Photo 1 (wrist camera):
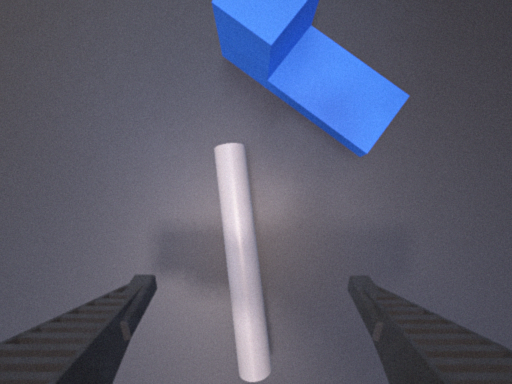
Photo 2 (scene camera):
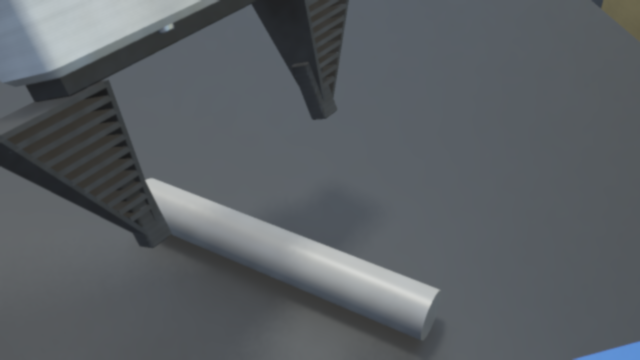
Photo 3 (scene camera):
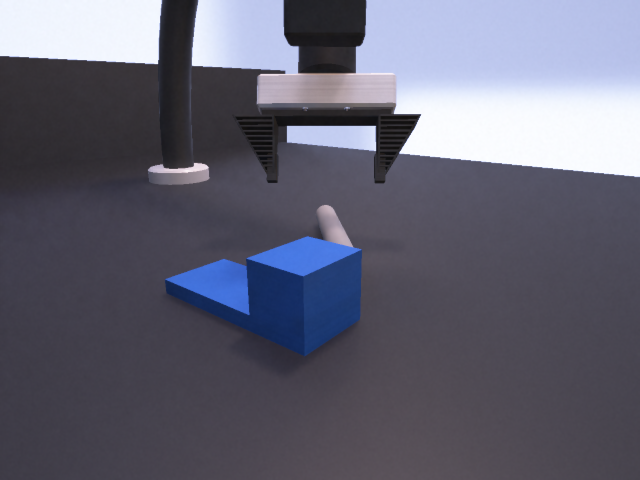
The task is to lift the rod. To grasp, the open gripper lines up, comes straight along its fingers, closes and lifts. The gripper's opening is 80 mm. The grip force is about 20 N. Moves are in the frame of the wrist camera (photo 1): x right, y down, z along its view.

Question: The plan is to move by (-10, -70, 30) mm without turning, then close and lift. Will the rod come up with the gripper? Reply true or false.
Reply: false

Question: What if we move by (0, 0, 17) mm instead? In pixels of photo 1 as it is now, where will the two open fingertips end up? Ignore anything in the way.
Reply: (171, 268) and (334, 269)

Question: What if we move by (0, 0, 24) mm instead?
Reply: (176, 264) and (329, 264)

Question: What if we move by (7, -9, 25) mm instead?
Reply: (189, 246) and (341, 247)
